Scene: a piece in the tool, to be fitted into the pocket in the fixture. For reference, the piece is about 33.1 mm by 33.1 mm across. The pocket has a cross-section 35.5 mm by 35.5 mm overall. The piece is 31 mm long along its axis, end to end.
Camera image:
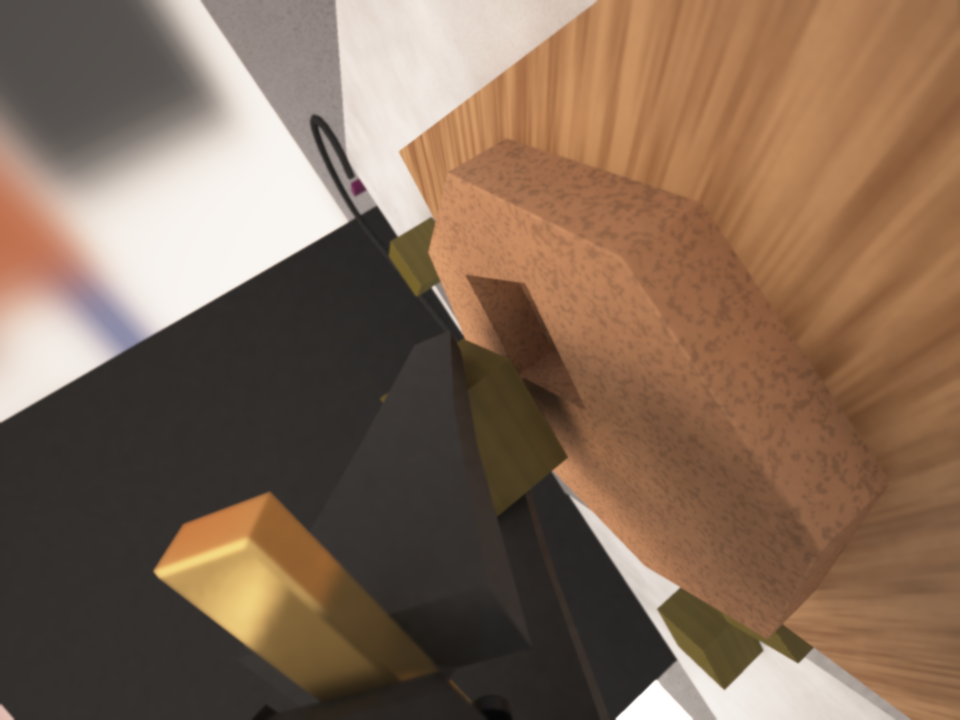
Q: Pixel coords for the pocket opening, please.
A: (521, 337)

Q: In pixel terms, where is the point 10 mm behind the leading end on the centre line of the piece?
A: (484, 415)

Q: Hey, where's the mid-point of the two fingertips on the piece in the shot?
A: (470, 402)

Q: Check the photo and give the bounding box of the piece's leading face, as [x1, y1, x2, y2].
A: [463, 338, 568, 457]

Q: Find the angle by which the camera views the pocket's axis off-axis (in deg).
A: 72 degrees

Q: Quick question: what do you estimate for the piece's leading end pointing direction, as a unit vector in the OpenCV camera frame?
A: [0.79, -0.58, 0.20]

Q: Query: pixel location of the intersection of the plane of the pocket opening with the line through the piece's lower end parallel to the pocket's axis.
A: (532, 379)

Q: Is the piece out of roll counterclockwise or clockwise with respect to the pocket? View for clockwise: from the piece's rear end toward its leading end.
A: Counterclockwise

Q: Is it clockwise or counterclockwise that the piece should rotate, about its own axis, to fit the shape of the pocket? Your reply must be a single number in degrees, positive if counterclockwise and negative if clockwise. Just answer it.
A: -2

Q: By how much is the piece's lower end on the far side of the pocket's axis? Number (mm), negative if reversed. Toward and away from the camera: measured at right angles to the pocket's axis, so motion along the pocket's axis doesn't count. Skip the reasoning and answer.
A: 14.5

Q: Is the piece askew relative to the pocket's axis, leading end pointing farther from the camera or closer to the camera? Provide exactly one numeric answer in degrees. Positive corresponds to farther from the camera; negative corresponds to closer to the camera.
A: -1

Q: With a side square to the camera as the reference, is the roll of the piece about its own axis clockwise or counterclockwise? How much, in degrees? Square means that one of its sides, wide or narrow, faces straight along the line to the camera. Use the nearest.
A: Clockwise, 27 degrees

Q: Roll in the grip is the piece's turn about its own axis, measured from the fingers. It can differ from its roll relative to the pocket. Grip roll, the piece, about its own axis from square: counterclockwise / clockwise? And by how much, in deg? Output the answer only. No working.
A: Counterclockwise, 8 degrees

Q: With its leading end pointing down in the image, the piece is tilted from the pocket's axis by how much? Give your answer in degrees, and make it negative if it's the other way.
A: -1

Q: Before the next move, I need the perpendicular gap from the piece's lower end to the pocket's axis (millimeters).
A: 18.2 mm
